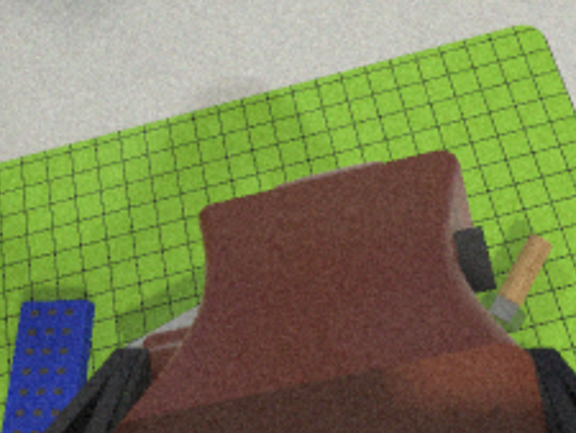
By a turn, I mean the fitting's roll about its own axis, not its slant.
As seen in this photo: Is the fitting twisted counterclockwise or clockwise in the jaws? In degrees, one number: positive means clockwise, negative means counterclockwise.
-15
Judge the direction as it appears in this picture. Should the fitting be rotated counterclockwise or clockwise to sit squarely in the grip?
clockwise
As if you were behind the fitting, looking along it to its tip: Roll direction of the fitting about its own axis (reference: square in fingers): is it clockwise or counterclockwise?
counterclockwise
